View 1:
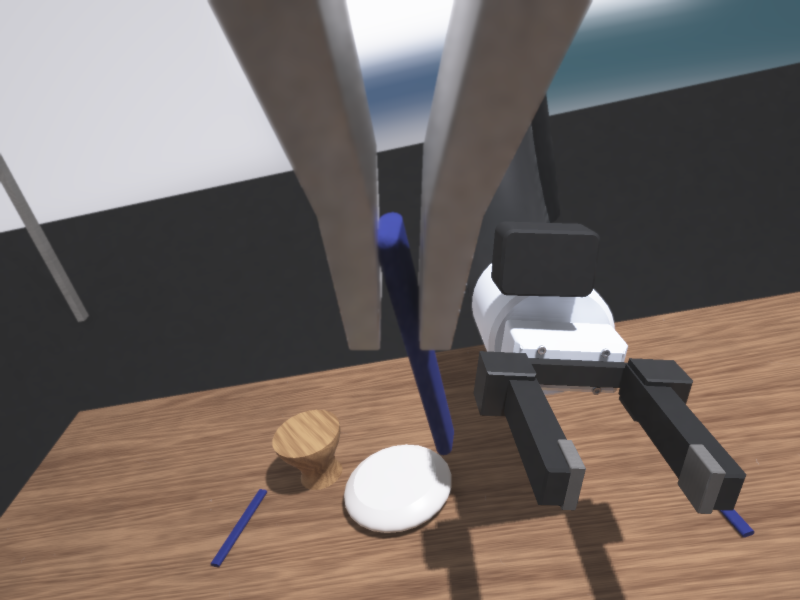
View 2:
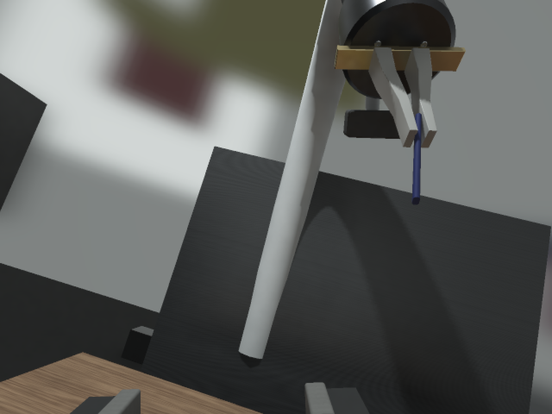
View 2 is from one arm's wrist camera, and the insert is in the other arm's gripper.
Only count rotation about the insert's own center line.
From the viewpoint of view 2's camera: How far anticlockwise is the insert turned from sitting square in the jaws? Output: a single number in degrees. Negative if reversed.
10

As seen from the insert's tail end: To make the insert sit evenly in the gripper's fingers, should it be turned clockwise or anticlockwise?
Anticlockwise

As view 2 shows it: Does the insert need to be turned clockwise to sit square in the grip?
Yes
